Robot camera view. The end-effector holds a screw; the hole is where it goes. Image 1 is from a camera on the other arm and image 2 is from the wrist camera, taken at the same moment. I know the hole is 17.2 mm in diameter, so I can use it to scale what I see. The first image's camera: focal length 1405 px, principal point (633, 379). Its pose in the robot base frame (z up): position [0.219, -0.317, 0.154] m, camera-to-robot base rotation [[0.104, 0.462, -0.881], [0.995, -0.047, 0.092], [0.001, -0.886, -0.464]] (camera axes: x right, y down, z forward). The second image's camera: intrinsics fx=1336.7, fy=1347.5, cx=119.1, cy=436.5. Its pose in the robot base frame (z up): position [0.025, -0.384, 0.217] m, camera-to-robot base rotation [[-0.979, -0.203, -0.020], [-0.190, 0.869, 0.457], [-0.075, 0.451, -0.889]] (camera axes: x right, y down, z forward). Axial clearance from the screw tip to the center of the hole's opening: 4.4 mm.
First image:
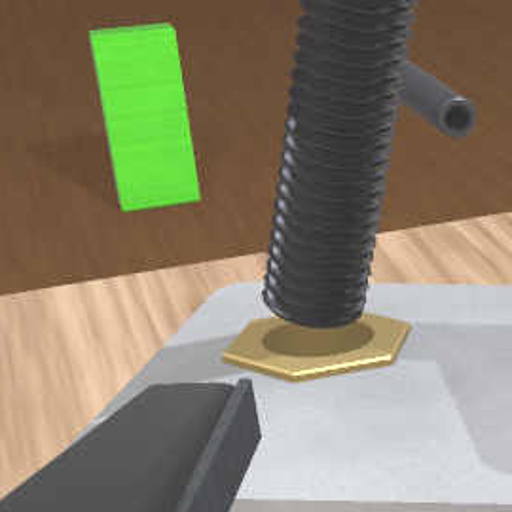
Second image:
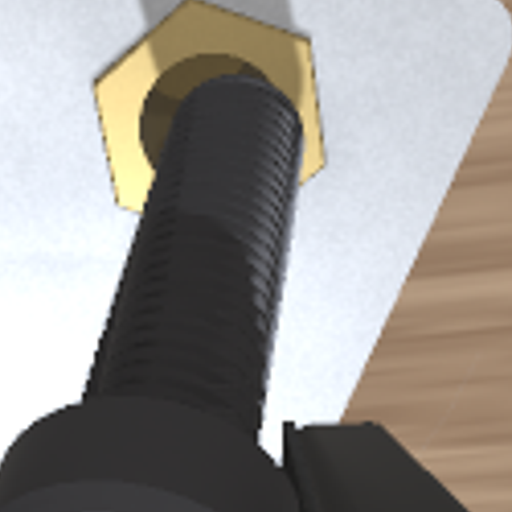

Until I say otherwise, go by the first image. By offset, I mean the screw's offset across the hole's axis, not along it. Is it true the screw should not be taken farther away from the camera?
Yes
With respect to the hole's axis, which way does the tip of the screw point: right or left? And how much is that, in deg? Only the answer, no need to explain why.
12° left
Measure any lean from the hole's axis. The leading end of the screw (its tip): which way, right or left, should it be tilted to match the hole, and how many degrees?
Right, 12°
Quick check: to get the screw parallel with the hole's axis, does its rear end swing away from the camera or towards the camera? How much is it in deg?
10° away
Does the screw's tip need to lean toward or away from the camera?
It needs to lean toward the camera.
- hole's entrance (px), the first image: (318, 337)
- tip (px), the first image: (313, 304)
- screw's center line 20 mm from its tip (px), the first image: (331, 188)
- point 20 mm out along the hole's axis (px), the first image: (307, 212)
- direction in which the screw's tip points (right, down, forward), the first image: [-0.24, 0.84, 0.48]
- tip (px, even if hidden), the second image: (237, 135)
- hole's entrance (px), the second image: (211, 126)
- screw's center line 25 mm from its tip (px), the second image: (210, 250)
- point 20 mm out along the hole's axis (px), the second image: (224, 179)
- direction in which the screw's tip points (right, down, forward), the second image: [0.18, -0.63, 0.76]
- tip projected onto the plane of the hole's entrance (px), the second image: (234, 125)
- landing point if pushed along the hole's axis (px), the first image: (315, 331)
